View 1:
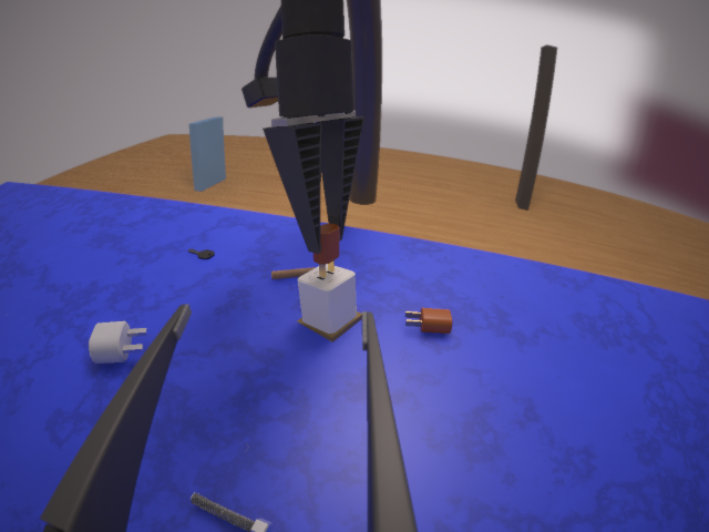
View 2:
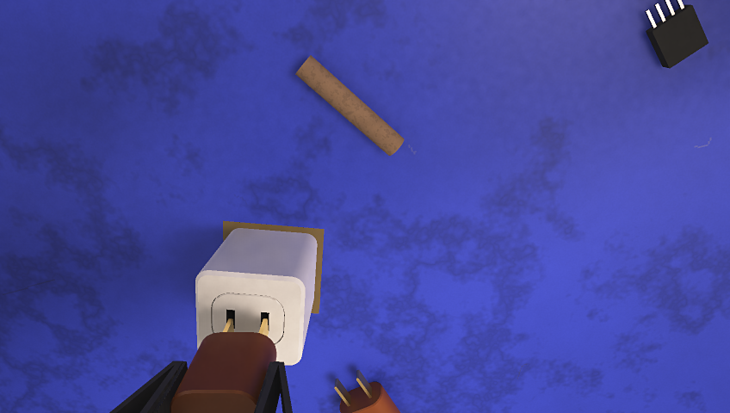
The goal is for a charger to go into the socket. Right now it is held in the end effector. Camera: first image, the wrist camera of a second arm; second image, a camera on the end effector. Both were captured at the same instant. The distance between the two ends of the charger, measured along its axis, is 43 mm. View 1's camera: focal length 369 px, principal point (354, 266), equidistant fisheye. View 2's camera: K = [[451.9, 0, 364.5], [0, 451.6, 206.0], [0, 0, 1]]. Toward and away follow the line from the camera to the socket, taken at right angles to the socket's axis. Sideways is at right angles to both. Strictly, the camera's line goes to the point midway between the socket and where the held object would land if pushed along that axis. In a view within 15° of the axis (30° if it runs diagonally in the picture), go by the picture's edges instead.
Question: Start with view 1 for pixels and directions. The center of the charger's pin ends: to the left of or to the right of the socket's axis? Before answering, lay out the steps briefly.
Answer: Tip at (327, 273), socket at (325, 275)
Gap along the axis ≈ 1.4 mm
Pushed straight in, it lands at (327, 275)
Its miss has a component of 1.6 px right
Scale that way ≈ 1.13 px/mm
Offset = 1.6 / 1.13 = 1.4 mm
Final answer: Right
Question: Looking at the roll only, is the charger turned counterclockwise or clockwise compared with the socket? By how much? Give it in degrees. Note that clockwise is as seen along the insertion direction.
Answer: 5 degrees counterclockwise
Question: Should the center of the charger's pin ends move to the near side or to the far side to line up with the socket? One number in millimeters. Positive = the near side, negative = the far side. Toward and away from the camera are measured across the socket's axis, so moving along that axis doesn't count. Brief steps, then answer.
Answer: View 1: tip at (327, 273), socket at (325, 275)
View 2: tip at (249, 325), socket at (247, 320)
Let g be the gap along the axis, d the offset away from view 1's camera, and s the offset to the right in view 1
s ≈ 1.4 mm
In view 1 it looks 1.2 mm out along the axis: 0.89 g + 0.46 d = 1.2
In view 2 it looks 1.5 mm out along the axis: 0.57 g - 0.73 d + 0.37 s = 1.5
Solving: g = 1.5 mm, d = -0.2 mm
Final answer: -0.2
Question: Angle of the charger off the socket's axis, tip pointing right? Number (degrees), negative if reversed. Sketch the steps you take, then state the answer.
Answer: Tip at (327, 273)
30 mm back along its center line: (326, 242)
If it were straight, that would be at (324, 242)
The difference has a component of 1.5 px right
At about 1.18 px/mm, that's 1.5 / 1.18 = 1.3 mm
Its back end leans asin(1.3 / 30) = 2° that way, so its tip points left
Final answer: -2
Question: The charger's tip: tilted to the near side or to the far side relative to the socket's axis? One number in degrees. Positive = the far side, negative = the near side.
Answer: 1
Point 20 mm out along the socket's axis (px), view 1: (323, 254)
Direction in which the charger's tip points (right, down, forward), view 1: [-0.01, 0.89, 0.45]
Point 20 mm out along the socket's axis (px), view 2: (232, 353)
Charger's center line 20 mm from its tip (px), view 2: (235, 361)
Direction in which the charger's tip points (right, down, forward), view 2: [-0.02, -0.34, 0.94]
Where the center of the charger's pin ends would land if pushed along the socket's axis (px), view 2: (249, 323)
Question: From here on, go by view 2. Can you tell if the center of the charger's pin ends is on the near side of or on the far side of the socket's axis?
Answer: Far side
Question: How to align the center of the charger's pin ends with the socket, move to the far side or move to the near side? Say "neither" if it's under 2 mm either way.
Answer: neither
